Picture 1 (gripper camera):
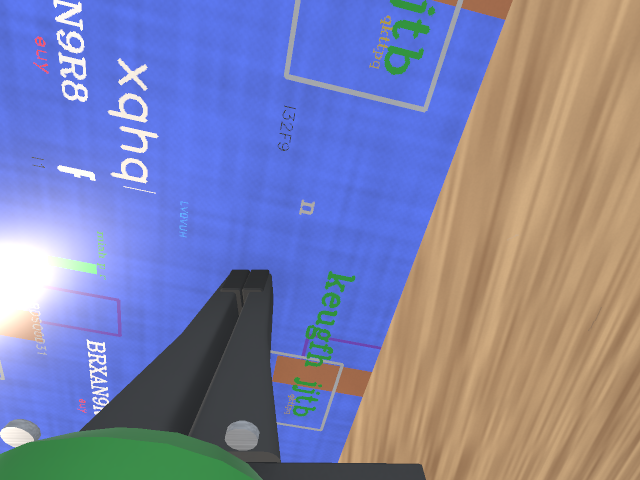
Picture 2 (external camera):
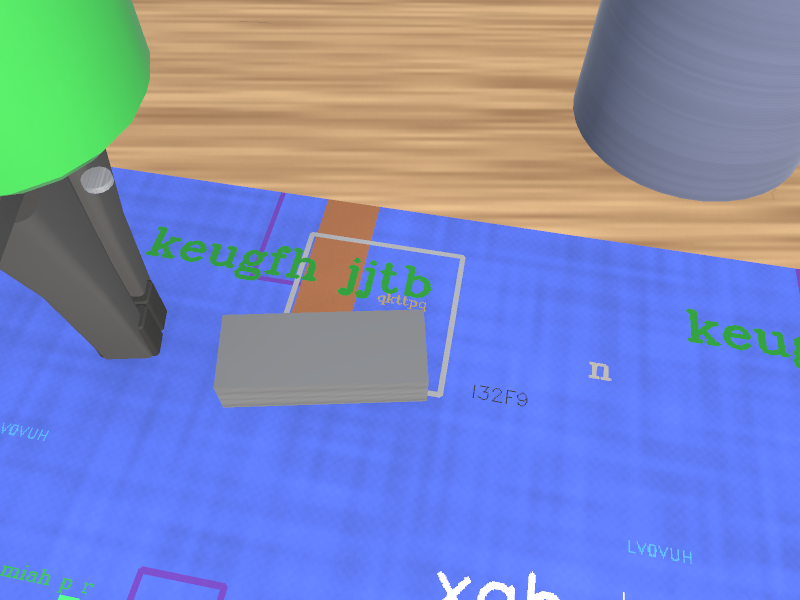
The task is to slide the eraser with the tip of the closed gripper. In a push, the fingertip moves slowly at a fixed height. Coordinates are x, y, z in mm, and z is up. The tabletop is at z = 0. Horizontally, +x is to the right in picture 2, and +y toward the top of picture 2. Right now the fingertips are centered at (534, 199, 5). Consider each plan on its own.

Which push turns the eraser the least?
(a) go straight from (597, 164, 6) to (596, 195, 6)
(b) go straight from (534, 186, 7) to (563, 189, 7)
(b)

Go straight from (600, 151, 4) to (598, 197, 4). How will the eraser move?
It slides, and turns counterclockwise by about 45° (seen from above).

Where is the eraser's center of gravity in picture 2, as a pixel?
(324, 357)

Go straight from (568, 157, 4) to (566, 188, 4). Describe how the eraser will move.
It slides, and turns clockwise by about 30° (seen from above).

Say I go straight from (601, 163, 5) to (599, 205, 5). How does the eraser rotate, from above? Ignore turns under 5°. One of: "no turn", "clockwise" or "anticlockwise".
anticlockwise

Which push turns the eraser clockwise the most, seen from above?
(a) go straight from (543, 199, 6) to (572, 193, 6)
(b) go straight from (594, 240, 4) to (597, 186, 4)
(b)

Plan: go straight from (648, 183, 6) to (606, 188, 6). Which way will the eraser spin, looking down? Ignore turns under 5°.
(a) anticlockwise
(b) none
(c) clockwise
b

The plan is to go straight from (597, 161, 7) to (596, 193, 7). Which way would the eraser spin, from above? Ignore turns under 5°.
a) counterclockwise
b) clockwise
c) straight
a
